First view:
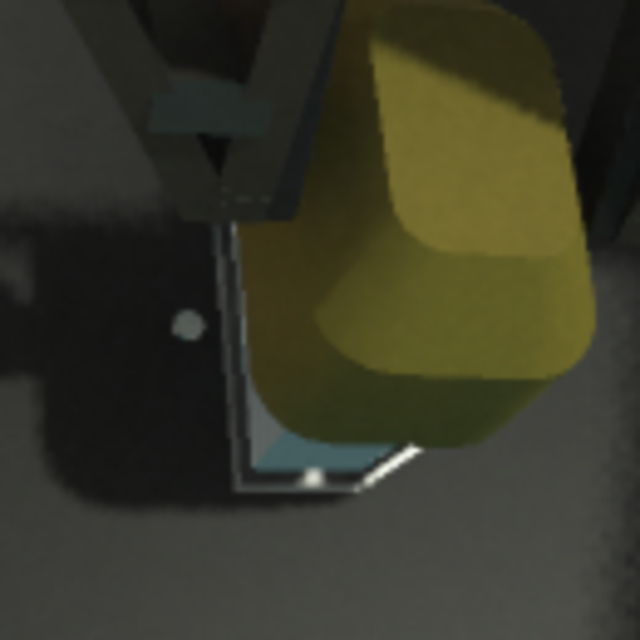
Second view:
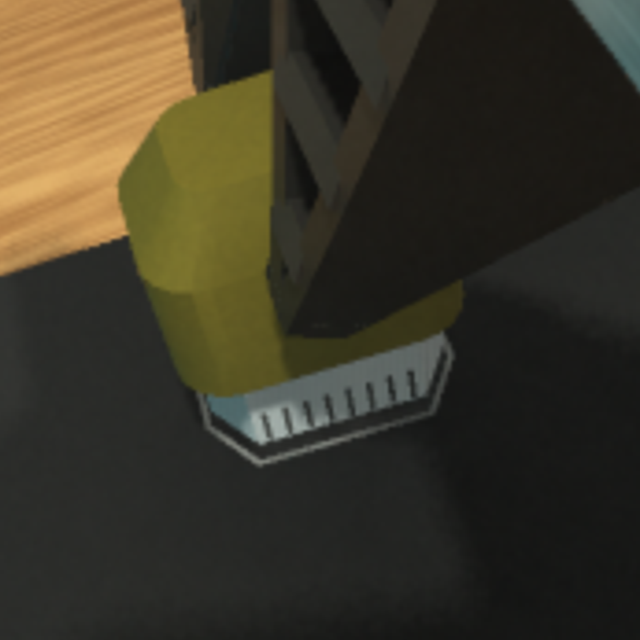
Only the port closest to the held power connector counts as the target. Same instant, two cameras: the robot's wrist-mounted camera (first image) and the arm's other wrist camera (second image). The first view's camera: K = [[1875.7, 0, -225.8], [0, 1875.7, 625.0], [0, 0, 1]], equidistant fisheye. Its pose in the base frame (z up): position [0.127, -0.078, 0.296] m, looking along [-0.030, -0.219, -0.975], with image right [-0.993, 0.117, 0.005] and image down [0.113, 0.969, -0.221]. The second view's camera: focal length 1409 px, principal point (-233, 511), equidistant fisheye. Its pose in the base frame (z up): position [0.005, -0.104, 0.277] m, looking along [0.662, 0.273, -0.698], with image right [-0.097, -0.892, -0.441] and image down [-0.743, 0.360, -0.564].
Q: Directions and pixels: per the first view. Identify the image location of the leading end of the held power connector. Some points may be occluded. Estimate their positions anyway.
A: (327, 320)

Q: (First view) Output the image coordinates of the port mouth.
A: (321, 331)

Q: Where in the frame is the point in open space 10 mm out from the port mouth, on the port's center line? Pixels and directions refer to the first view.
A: (364, 272)

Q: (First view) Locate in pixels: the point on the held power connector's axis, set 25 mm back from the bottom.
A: (456, 151)

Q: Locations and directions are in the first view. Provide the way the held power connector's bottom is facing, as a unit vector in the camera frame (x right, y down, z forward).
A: [-0.02, 0.22, 0.98]

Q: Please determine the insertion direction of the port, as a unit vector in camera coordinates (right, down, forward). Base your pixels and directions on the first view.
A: [0.00, 0.22, 0.98]

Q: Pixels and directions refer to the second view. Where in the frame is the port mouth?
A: (326, 380)

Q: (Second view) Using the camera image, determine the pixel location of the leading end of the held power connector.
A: (325, 367)

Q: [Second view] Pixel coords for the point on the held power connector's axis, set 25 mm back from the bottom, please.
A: (269, 152)

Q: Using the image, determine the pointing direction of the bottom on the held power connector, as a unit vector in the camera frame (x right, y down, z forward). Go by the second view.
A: [0.44, 0.56, 0.70]

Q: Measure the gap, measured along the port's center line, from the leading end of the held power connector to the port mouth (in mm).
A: 1.6 mm

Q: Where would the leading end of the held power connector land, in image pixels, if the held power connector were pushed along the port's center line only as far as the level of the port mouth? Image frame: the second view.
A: (328, 379)

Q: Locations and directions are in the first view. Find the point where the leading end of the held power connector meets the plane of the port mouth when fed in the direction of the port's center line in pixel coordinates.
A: (321, 329)

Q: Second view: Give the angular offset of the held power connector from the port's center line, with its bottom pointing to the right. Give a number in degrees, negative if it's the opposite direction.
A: 0.0

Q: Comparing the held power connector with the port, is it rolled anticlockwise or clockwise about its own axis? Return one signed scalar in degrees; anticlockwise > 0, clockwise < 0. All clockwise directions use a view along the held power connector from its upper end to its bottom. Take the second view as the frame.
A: 0.0

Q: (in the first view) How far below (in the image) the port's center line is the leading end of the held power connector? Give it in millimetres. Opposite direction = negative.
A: -0.1

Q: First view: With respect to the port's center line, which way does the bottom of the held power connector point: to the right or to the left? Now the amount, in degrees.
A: left, 0.7 degrees

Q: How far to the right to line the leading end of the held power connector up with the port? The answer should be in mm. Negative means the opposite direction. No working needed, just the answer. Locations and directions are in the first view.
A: 0.0

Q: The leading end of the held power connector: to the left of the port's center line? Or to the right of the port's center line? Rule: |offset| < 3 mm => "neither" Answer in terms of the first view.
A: neither
